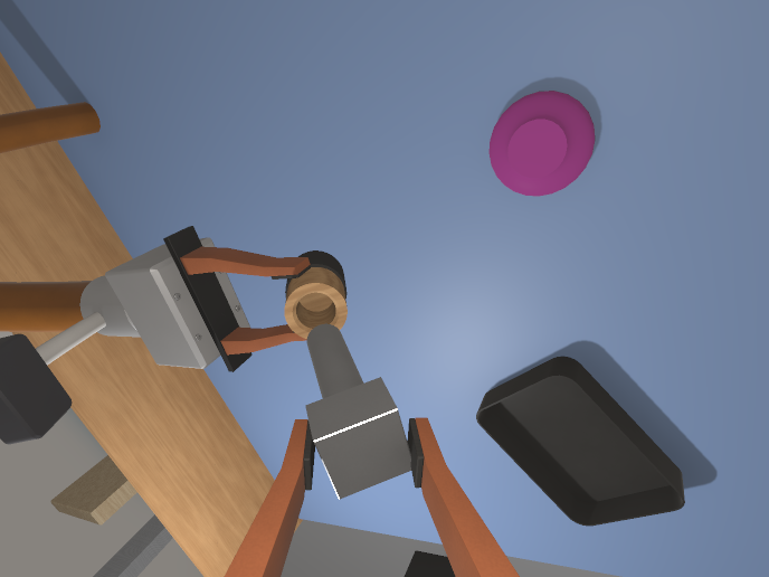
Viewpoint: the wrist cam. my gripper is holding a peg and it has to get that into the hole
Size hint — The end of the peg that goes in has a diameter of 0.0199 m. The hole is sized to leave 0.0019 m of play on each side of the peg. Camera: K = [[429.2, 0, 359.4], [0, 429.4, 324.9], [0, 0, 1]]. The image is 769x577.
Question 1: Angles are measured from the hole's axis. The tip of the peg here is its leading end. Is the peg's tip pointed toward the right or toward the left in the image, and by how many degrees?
Toward the left, 9°

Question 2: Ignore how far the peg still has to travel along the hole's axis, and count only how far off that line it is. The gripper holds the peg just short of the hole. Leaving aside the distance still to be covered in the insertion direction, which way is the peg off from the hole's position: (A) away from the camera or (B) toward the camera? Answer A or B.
A

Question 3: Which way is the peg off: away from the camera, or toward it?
away

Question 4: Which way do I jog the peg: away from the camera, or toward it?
toward

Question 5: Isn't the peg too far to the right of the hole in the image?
Yes
